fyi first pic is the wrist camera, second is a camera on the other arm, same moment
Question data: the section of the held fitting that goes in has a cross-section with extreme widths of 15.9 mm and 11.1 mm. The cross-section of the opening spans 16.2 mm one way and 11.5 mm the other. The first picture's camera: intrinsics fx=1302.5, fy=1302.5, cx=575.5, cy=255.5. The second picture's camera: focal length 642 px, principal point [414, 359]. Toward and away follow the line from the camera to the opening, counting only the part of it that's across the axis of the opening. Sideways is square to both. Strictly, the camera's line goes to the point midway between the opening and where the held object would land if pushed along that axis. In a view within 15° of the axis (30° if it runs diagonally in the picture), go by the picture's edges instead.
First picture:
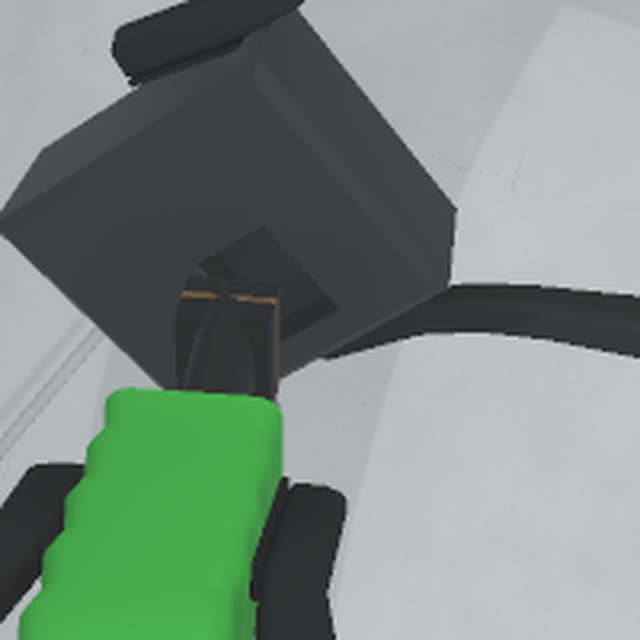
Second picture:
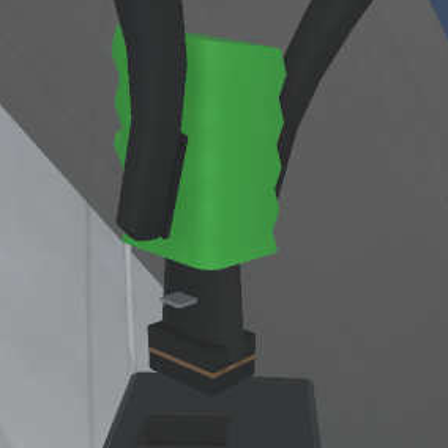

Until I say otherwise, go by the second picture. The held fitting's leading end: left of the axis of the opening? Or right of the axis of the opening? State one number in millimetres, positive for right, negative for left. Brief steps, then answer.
Tip at [202, 373], opening at [184, 428]
Gap along the axis ≈ 12.9 mm
Pushed straight in, it lands at [201, 429]
Its miss has a component of 17.2 px right
Scale that way ≈ 5.28 px/mm
Offset = 17.2 / 5.28 = 3.3 mm
So: 3.3
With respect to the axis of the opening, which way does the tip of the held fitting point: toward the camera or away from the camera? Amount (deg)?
Away, 1°
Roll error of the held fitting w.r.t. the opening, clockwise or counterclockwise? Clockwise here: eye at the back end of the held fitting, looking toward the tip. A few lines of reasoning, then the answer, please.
Across its tip, its midline runs from [173, 360] to [232, 386]
Matched to the opening, that would run from [160, 372] to [243, 374]
So it's rolled about 39° clockwise
So: Clockwise
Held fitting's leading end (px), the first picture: [236, 327]
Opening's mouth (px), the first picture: [268, 288]
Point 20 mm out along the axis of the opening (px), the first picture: [241, 380]
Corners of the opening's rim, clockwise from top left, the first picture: [196, 266], [263, 226], [339, 310], [273, 346]
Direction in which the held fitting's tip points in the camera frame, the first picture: [-0.04, -0.55, 0.83]
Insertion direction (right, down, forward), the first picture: [-0.03, -0.55, 0.84]
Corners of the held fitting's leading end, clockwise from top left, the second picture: [152, 370], [193, 352], [251, 376], [212, 397]
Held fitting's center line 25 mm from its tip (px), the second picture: [202, 248]
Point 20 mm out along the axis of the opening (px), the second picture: [184, 338]
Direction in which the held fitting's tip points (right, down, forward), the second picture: [-0.14, 0.89, 0.44]
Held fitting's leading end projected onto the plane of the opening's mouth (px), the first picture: [254, 270]
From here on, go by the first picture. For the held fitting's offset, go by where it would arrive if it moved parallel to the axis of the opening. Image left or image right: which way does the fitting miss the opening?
Image left
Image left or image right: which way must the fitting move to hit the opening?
Image right
